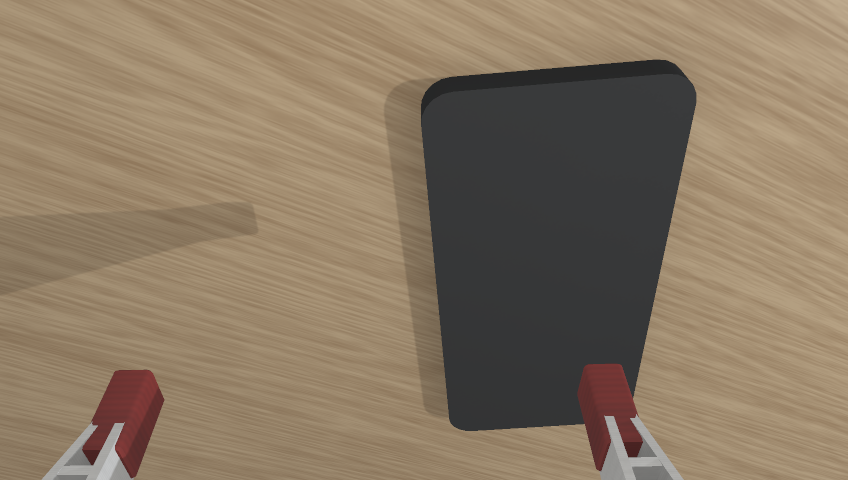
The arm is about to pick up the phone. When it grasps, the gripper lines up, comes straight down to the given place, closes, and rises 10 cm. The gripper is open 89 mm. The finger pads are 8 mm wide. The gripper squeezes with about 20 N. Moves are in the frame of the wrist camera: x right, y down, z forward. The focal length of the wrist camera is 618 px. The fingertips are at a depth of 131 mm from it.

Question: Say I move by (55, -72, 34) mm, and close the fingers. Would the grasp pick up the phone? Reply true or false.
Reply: false

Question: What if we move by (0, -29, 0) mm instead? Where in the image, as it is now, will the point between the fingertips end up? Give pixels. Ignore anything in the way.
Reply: (370, 245)

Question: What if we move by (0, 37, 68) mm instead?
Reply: (388, 446)
